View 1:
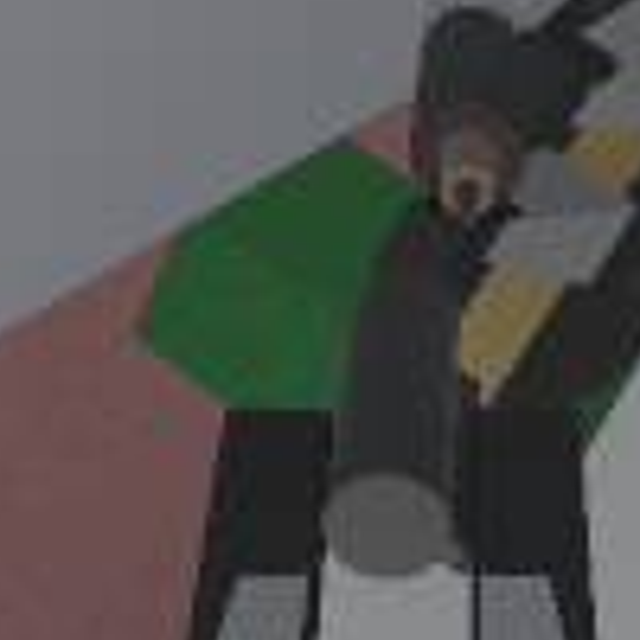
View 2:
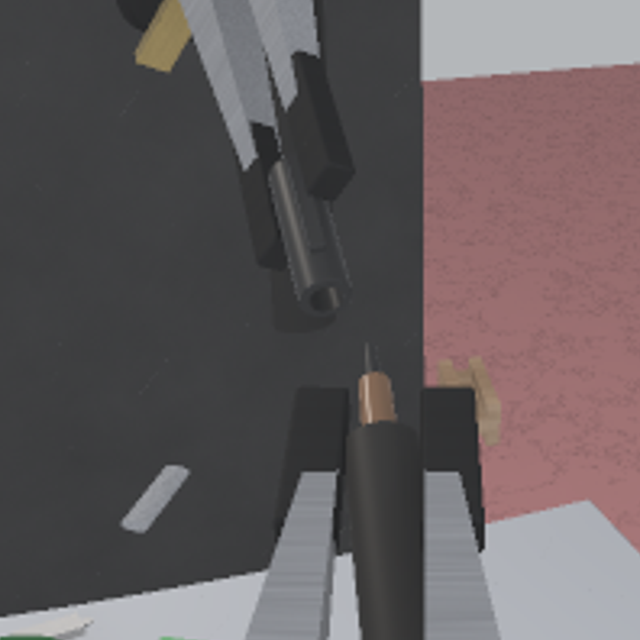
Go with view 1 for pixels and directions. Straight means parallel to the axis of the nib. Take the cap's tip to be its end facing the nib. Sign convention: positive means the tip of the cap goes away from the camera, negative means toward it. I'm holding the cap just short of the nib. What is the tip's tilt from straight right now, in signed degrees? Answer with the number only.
-9
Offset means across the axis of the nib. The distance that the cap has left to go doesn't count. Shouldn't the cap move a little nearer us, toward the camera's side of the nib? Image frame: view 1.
Yes
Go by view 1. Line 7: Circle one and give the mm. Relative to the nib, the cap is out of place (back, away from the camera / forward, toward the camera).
Back, away from the camera, 5 mm
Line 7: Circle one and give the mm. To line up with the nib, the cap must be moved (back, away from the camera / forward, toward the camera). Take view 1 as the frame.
Forward, toward the camera, 5 mm
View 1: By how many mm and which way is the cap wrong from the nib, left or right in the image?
5 mm left
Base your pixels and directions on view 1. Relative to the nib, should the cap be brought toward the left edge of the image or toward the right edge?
It should be brought toward the right edge.
